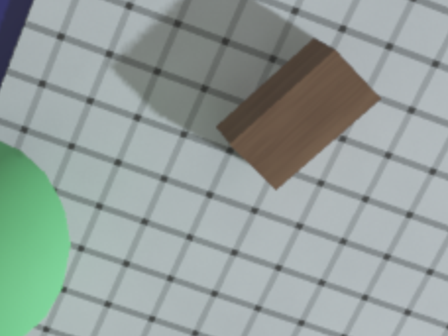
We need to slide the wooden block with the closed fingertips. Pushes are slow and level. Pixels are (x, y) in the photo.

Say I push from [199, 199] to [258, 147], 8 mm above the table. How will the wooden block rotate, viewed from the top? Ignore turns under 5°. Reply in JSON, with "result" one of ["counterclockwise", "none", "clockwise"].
{"result": "none"}
